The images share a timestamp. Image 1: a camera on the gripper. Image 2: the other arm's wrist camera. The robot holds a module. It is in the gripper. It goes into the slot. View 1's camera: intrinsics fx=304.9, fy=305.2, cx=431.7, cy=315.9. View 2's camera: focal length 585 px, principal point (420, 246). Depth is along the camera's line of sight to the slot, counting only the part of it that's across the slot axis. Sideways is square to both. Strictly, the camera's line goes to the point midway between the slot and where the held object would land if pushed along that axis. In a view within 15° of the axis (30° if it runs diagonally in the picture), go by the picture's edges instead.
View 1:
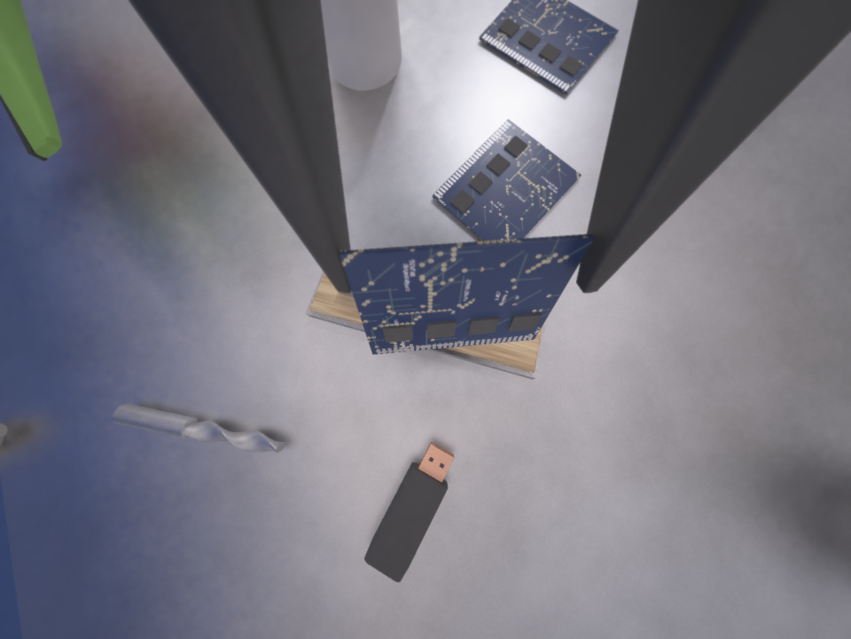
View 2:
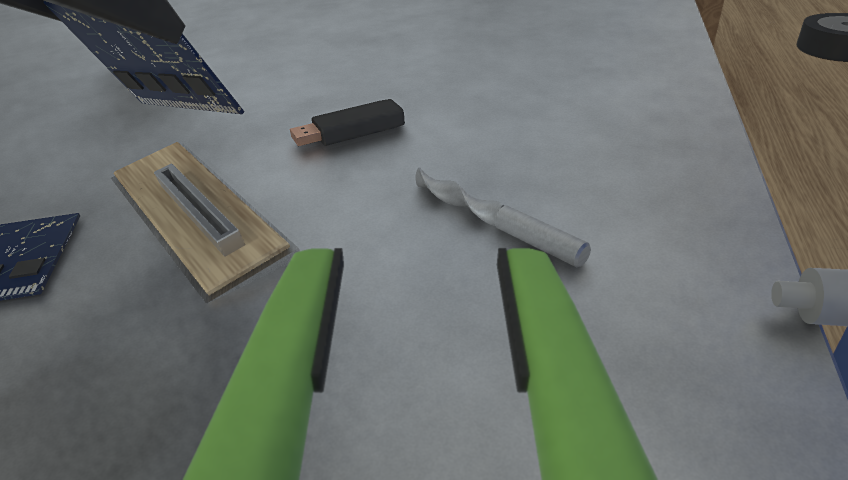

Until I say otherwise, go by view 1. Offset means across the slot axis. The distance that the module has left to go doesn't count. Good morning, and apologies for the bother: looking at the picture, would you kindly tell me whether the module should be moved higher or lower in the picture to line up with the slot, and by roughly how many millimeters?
Higher, by 26 mm
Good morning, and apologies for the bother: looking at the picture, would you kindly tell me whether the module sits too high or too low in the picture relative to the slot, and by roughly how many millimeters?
Too low, by 26 mm
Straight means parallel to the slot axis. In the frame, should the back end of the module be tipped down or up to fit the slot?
down
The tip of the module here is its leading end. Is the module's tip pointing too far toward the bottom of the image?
Yes
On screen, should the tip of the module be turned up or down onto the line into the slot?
up
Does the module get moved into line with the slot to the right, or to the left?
left
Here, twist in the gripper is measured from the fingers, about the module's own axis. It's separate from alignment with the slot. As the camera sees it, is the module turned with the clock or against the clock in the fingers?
against
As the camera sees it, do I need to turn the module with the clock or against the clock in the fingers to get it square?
with
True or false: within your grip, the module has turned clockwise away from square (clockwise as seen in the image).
False
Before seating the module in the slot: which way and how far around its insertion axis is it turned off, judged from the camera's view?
counterclockwise 22°
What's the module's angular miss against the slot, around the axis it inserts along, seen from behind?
22 degrees counterclockwise
